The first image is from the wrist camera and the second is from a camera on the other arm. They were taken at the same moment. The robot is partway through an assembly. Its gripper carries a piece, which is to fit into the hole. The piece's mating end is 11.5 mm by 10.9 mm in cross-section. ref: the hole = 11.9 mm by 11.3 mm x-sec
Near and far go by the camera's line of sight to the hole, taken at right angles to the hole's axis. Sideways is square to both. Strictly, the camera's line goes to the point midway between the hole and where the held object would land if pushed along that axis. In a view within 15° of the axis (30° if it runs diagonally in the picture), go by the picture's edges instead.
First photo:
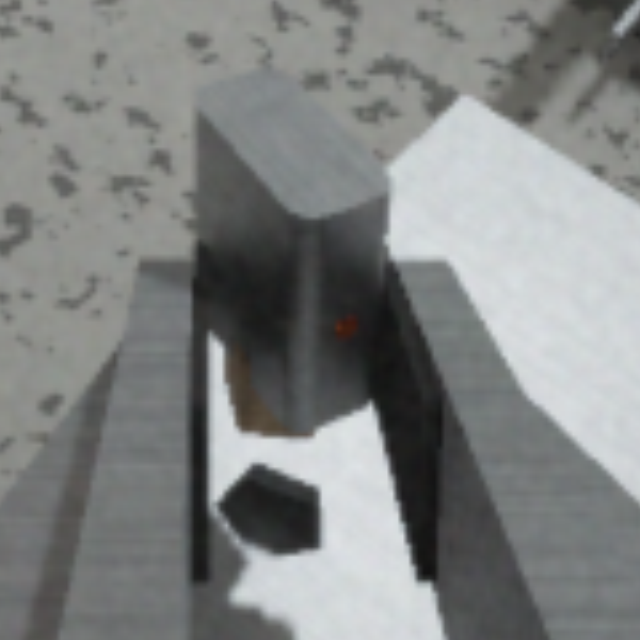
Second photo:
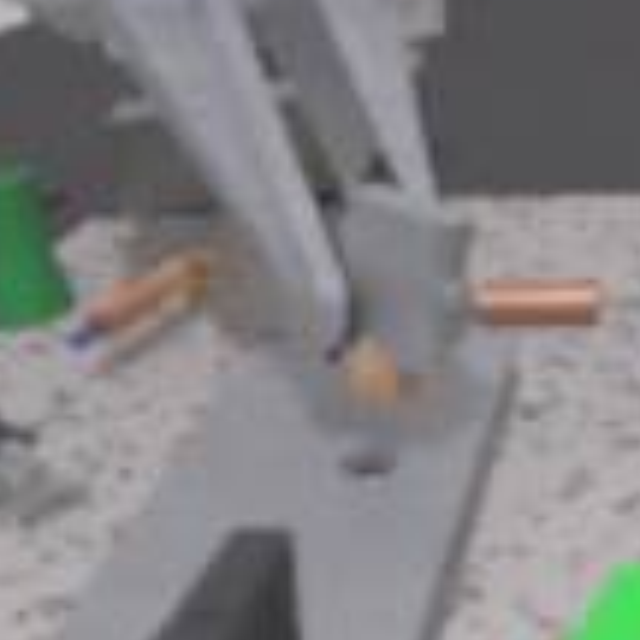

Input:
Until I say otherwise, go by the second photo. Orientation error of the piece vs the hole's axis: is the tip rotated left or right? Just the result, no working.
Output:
Left
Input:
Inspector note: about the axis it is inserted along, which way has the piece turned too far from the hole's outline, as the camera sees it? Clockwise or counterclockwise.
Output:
clockwise
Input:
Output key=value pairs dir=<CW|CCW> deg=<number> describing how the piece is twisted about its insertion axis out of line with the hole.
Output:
dir=CW deg=26
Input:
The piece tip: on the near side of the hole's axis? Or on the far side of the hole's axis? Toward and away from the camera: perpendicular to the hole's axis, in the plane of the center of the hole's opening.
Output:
Near side
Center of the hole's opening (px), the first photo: [273, 511]
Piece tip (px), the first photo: [279, 401]
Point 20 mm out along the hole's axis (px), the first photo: [325, 395]
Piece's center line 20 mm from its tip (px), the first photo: [285, 247]
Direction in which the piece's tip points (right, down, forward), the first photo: [0.00, 0.78, 0.63]
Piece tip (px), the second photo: [382, 388]
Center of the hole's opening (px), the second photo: [368, 462]
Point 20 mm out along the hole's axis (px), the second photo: [355, 353]
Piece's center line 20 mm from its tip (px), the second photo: [400, 275]
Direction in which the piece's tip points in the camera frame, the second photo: [-0.17, 0.83, 0.53]
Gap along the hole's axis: 14.0 mm
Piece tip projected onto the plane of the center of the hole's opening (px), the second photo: [391, 464]
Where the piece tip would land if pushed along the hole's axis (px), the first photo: [246, 481]
